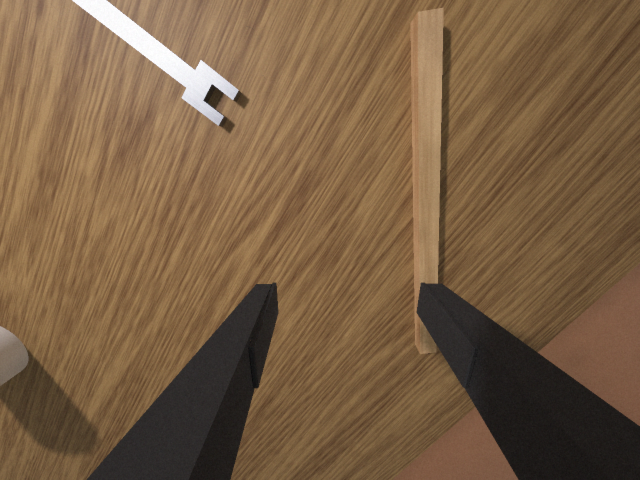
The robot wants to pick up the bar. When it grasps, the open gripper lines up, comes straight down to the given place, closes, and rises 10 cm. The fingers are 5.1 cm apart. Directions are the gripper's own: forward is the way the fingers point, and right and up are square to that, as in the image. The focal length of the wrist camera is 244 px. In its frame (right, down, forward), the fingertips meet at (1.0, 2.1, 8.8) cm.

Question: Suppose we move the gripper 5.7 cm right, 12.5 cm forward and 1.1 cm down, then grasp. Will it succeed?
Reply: No.

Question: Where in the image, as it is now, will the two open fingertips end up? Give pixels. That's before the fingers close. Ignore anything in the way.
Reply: (368, 228) and (427, 228)

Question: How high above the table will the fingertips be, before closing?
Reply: 0.3 cm

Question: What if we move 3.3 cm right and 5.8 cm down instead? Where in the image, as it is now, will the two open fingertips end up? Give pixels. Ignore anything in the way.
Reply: (359, 412) and (475, 412)

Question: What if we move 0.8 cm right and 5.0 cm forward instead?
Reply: (306, 248) and (398, 248)

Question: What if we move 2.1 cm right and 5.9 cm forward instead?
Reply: (329, 243) and (415, 243)

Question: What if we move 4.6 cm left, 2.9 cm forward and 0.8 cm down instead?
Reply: (193, 278) and (298, 278)

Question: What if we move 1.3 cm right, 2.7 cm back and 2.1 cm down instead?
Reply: (310, 412) and (488, 412)

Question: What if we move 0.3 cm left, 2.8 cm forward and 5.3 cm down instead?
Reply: (287, 355) and (381, 355)

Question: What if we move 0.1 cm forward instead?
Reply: (278, 295) and (416, 295)

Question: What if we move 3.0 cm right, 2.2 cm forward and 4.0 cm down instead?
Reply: (348, 343) and (449, 342)
